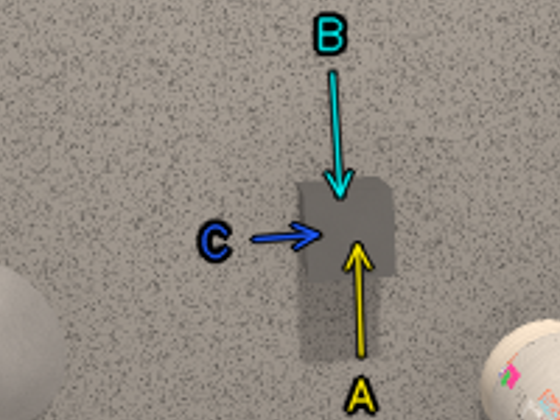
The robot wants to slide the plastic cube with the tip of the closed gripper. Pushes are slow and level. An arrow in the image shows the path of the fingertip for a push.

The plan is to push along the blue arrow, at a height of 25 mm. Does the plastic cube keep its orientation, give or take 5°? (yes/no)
yes

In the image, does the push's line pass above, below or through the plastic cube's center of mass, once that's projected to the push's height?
Through it

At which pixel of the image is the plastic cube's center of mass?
(344, 227)

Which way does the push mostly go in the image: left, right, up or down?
right

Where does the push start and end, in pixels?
From (254, 239) to (316, 234)
